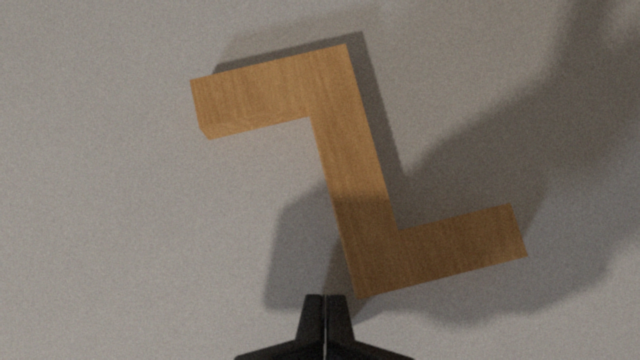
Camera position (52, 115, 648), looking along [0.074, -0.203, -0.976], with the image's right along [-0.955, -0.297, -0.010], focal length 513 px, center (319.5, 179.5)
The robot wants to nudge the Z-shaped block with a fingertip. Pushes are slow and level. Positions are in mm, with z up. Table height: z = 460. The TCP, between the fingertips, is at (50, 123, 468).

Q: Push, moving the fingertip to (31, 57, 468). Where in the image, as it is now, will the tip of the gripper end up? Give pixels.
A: (429, 155)

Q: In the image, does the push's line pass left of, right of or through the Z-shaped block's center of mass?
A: Right of it

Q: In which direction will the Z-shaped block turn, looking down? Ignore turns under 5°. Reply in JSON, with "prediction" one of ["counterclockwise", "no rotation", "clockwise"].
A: {"prediction": "counterclockwise"}

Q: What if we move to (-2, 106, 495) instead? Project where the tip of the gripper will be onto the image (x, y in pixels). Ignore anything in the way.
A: (516, 319)
